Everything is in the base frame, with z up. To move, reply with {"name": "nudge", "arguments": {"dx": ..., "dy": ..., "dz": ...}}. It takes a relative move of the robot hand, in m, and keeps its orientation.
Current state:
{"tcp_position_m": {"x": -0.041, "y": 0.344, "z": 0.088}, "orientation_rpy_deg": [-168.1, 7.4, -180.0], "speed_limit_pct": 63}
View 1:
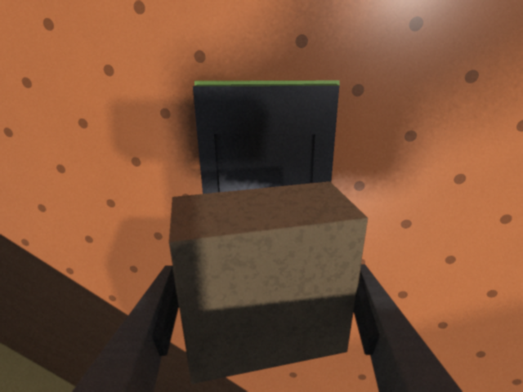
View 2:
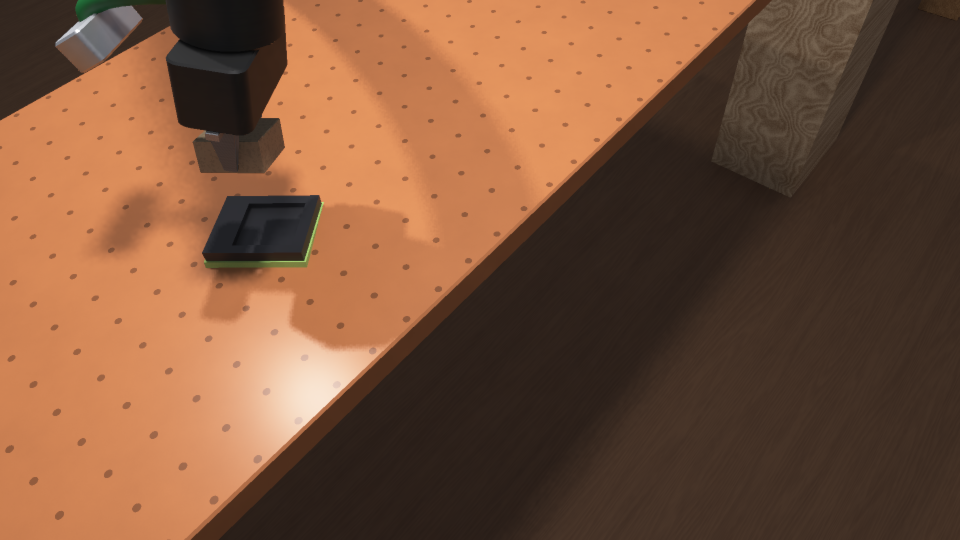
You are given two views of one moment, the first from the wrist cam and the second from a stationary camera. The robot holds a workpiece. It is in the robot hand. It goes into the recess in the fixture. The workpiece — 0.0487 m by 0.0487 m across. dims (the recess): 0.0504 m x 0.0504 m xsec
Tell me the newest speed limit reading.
63%
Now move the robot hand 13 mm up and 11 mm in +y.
{"name": "nudge", "arguments": {"dx": 0.000, "dy": 0.011, "dz": 0.013}}
